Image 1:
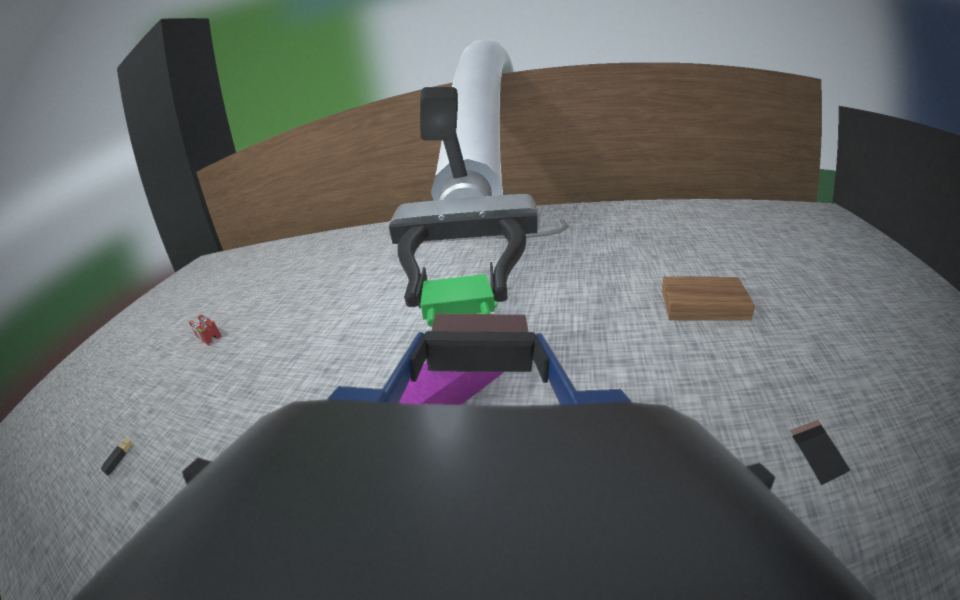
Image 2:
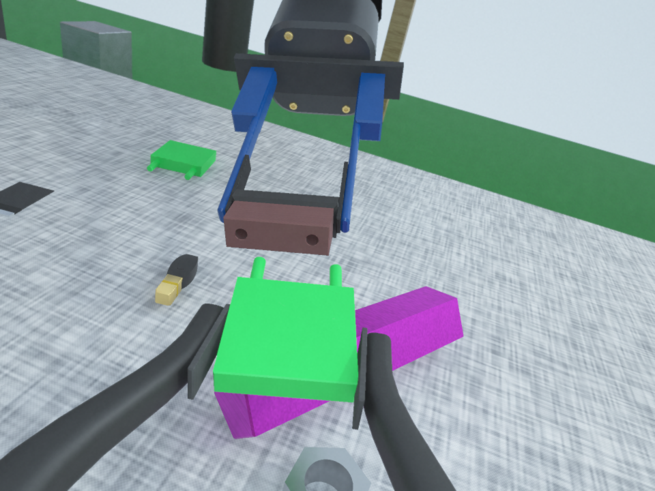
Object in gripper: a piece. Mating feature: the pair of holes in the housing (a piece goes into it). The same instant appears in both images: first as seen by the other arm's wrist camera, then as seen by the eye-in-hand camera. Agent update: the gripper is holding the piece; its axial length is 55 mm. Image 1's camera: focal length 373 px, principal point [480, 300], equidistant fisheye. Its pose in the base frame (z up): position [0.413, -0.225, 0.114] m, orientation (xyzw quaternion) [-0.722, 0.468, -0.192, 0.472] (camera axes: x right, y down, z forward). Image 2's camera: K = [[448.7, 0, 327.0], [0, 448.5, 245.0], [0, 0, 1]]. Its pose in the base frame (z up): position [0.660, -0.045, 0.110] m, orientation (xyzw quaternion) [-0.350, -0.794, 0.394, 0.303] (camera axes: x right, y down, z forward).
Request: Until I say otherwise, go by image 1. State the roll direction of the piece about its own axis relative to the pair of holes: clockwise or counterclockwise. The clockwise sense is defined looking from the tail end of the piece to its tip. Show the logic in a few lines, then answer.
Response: Across its tip, its midline runs from [427, 323] to [491, 316]
Matched to the pair of holes, that would run from [426, 321] to [491, 319]
So it's rolled about 5° clockwise
Answer: Clockwise
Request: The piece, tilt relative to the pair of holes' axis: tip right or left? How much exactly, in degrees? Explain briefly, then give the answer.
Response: Tip at [459, 320]
50 mm back along its center line: [455, 286]
If it were straight, that would be at [463, 279]
The difference has a component of 7.3 px left
At about 1.58 px/mm, that's 7.3 / 1.58 = 4.6 mm
Its tail end leans asin(4.6 / 50) = 5° that way, so its tip points right
Answer: Right, 5°
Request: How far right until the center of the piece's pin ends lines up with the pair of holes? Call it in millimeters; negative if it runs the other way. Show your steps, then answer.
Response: Tip at [459, 320], pair of holes at [480, 326]
Gap along the axis ≈ 11.8 mm
Pushed straight in, it lands at [457, 332]
Its miss has a component of 21.7 px left
Scale that way ≈ 2.07 px/mm
Offset = 21.7 / 2.07 = 10.5 mm
Answer: 10.5
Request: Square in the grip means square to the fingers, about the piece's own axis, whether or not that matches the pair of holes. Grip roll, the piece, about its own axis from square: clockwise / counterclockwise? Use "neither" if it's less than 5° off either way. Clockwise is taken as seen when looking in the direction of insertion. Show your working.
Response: Across its tip, its midline runs from [427, 323] to [491, 316]
Square in the fingers, that would run from [427, 323] to [491, 316]
So it's rolled about 0°
Answer: neither
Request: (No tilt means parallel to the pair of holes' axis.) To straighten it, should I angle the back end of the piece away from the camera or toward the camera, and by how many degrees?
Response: Toward the camera, 6 degrees
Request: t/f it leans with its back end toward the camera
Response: false
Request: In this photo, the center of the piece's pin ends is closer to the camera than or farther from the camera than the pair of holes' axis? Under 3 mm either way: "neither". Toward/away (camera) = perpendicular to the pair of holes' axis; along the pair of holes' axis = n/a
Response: Farther
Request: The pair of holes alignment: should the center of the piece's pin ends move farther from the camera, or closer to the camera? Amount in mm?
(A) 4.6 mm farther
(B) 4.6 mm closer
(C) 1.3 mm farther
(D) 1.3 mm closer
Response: B
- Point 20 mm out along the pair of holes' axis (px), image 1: [480, 305]
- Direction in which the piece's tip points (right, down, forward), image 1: [0.09, 0.38, -0.92]
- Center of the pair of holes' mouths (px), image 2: [276, 237]
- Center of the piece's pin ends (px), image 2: [298, 264]
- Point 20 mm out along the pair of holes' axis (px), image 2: [265, 264]
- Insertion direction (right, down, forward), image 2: [0.11, -0.51, 0.85]
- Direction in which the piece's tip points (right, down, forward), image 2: [0.01, -0.60, 0.80]
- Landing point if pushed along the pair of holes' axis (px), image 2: [302, 248]
